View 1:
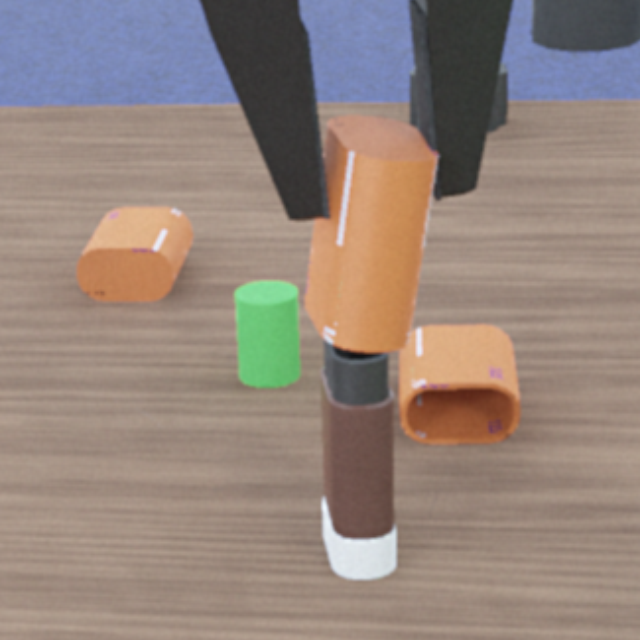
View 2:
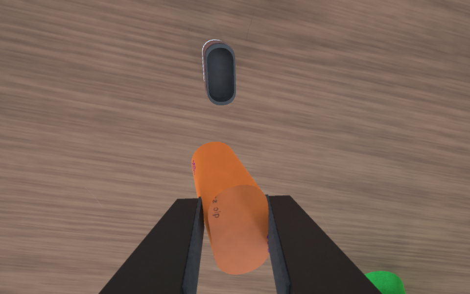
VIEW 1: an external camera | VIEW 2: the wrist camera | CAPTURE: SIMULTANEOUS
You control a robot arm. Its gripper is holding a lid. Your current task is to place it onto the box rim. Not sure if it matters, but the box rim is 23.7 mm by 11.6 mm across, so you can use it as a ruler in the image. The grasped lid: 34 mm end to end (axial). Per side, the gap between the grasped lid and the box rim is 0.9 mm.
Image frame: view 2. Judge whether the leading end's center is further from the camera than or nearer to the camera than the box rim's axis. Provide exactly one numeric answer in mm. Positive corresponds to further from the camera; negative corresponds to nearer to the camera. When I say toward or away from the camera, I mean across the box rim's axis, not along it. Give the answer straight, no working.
33.8

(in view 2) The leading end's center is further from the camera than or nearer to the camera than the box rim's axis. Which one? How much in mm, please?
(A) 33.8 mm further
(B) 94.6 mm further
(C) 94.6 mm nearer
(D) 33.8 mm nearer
A

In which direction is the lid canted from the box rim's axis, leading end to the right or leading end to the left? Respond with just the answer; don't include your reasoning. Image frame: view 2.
left

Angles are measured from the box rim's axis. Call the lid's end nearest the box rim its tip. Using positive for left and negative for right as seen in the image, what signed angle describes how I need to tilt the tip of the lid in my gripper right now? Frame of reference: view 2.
-9°

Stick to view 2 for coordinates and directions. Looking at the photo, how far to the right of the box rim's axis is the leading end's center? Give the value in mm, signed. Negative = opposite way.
-9.4

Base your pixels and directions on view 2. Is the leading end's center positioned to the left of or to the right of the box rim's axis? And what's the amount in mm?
9.4 mm left

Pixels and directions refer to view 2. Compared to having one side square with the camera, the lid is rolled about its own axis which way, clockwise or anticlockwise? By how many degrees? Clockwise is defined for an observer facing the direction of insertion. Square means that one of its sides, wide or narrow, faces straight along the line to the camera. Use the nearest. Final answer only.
14° clockwise

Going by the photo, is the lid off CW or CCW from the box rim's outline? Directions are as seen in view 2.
It's off 5° CCW.

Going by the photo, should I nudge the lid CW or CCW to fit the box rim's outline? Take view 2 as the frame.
Nudge it 5° CW.

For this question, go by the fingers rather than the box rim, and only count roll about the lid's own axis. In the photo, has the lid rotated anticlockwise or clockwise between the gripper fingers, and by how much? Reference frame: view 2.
It has rotated 5° anticlockwise between the fingers.

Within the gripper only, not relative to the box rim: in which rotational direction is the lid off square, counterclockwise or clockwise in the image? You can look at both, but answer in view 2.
Counterclockwise
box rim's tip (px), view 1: (355, 339)
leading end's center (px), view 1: (355, 323)
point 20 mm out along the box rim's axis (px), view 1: (353, 246)
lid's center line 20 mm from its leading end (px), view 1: (370, 218)
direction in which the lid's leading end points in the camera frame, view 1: [-0.09, 0.88, 0.46]
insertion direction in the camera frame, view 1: [0.06, 0.87, 0.48]
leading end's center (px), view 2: (215, 176)
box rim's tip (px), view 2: (220, 75)
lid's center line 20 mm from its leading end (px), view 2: (228, 204)
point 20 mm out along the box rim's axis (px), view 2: (224, 83)
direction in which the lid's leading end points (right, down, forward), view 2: [-0.26, -0.32, 0.91]
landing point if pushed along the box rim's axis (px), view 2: (213, 157)
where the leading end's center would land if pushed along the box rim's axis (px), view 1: (357, 413)

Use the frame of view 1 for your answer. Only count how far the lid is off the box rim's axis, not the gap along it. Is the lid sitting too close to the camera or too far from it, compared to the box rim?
Too close

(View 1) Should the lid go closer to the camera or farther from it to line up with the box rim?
Farther
